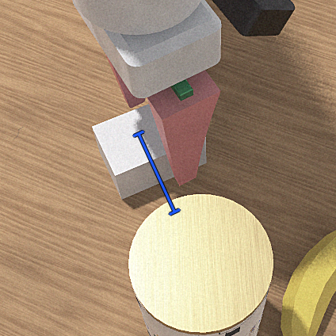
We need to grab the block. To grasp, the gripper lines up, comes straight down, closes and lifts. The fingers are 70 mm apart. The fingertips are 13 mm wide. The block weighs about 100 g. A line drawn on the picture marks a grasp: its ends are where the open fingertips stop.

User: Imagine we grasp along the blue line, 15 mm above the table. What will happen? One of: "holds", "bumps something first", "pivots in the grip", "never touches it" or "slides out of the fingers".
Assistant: bumps something first
